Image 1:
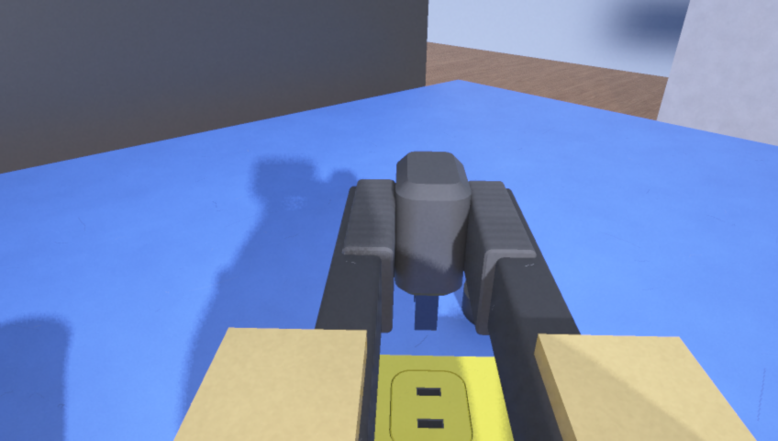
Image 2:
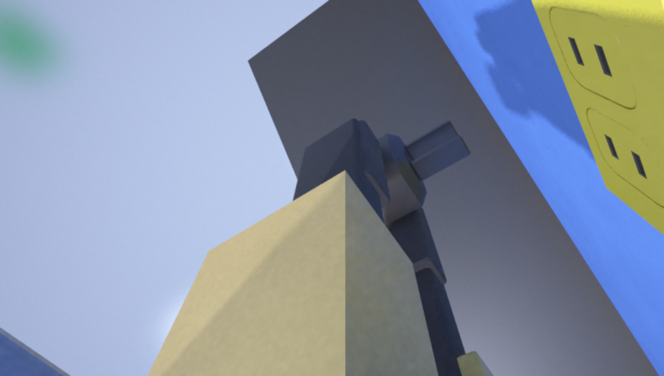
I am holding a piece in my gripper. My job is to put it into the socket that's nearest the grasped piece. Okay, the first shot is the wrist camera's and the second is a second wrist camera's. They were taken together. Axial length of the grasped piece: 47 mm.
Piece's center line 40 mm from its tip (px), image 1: (430, 191)
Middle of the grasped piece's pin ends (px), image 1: (424, 315)
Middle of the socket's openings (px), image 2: (588, 55)
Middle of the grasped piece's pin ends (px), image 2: (459, 135)
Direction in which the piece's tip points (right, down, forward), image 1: [-0.01, 0.88, 0.48]
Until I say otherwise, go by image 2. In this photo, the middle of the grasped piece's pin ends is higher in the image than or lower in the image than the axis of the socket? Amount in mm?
Lower, 1.6 mm
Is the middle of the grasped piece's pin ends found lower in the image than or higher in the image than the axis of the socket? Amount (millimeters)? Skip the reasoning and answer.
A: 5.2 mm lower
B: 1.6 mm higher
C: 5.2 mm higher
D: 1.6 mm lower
D
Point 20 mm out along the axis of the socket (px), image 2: (513, 98)
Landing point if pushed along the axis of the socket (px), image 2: (587, 63)
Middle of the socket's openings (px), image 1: (429, 407)
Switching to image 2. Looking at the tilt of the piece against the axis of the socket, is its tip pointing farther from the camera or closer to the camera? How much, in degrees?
0°
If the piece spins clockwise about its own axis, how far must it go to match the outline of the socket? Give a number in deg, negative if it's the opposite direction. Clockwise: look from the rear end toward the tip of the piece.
0
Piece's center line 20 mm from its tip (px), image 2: (398, 170)
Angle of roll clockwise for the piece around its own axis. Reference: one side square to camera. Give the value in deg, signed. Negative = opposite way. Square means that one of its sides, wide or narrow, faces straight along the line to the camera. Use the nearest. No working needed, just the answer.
26
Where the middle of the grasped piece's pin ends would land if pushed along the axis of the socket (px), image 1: (420, 400)
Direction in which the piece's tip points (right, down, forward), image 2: [0.83, -0.48, -0.28]
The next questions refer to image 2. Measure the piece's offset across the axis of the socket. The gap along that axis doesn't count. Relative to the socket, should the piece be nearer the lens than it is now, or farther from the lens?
Nearer
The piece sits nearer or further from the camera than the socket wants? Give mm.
Further, 3.6 mm.
